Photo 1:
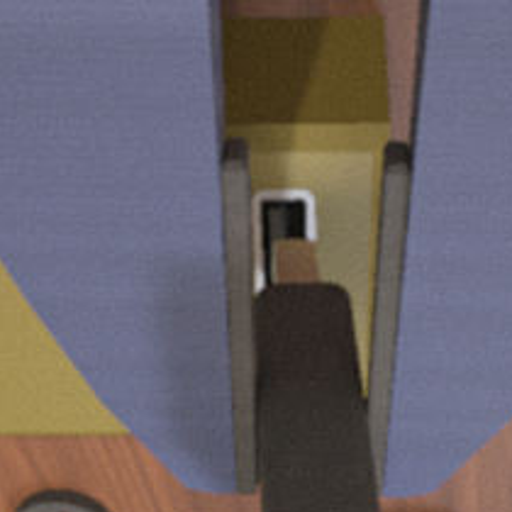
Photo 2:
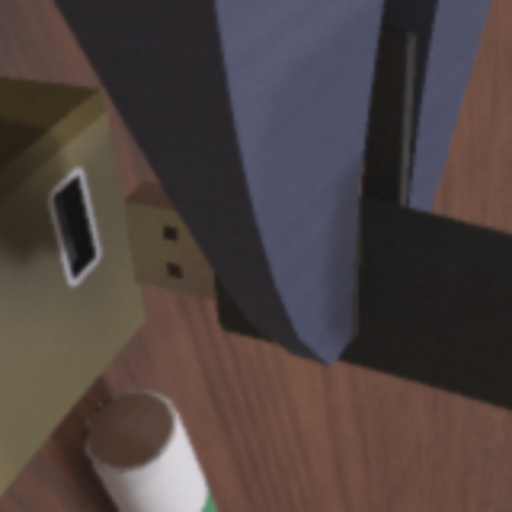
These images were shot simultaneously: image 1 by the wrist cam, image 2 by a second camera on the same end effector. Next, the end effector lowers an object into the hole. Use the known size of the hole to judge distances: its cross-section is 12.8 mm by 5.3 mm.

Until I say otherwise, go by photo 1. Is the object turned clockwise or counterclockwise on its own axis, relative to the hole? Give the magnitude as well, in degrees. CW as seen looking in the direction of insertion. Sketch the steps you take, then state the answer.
Across its tip, its midline runs from (273, 294) to (314, 293)
Matched to the hole, that would run from (273, 295) to (314, 292)
So it's rolled about 2° clockwise
Answer: Clockwise, 2 degrees
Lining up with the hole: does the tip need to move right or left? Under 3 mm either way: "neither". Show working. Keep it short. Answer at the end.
Tip at (294, 293), hole at (284, 256)
Gap along the axis ≈ 8.2 mm
Pushed straight in, it lands at (295, 252)
Its miss has a component of 10.7 px right
Scale that way ≈ 8.79 px/mm
Offset = 10.7 / 8.79 = 1.2 mm
Answer: neither
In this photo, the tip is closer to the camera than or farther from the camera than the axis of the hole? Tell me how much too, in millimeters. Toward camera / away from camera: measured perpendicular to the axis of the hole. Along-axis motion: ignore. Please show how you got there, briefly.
Photo 1: tip at (294, 293), hole at (284, 256)
Photo 2: tip at (137, 232), hole at (75, 228)
Let g be the gap along the axis, d the offset away from photo 1's camera, and s the offset to the right in photo 1
s ≈ 1.2 mm
In photo 1 it looks 3.5 mm out along the axis: 0.48 g + 0.88 d - 0.01 s = 3.5
In photo 2 it looks 7.1 mm out along the axis: 0.82 g + 0.36 d + 0.44 s = 7.1
Solving: g = 8.2 mm, d = -0.5 mm
Answer: Closer, 0.5 mm
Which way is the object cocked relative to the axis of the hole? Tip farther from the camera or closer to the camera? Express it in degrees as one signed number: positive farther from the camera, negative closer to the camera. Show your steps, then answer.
If it were straight, the object would be seen about 30° from end-on
It's seen about 32° from end-on
Its tail end leans 32 - 30 = 2° farther from the camera, so its tip points closer to the camera
Answer: -2
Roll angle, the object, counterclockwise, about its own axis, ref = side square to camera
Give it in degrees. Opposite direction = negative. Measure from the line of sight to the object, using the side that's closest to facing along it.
-5
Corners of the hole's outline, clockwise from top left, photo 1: (259, 198), (307, 197), (308, 310), (264, 311)
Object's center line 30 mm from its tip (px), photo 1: (312, 481)
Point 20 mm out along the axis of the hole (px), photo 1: (280, 362)
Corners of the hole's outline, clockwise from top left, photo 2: (51, 196), (78, 172), (97, 256), (72, 282)
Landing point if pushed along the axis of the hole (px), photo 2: (80, 219)
